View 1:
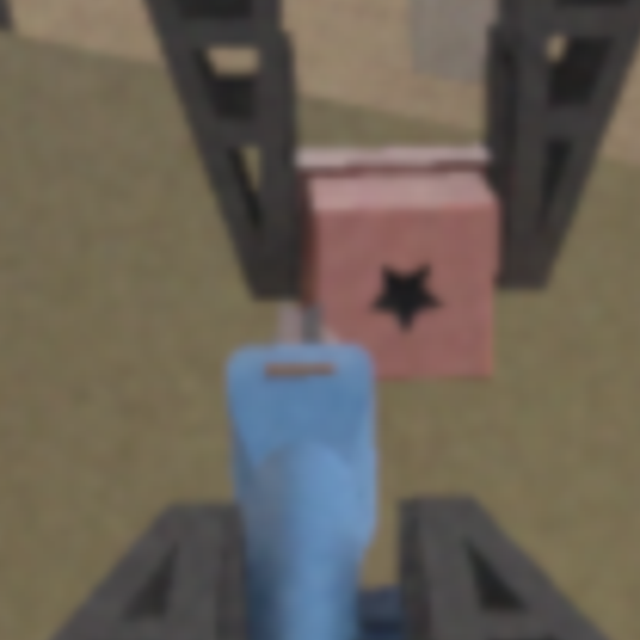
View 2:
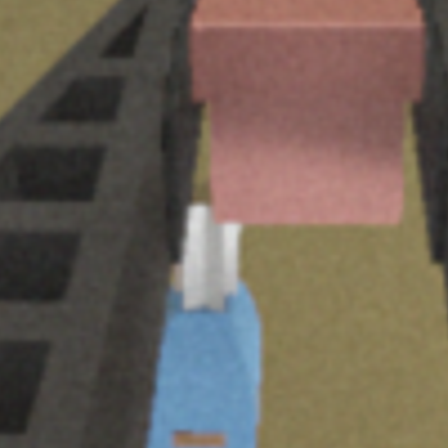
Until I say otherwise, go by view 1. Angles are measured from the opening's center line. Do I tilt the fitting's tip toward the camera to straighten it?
No.

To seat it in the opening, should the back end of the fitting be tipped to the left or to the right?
right

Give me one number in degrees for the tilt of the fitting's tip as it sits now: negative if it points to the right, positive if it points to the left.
-2.8°

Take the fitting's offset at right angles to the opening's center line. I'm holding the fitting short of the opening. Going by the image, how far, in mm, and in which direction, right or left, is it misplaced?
12.3 mm, left

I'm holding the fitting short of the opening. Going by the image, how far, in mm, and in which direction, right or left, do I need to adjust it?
12.3 mm, right

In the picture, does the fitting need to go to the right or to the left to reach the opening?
It needs to go to the right.
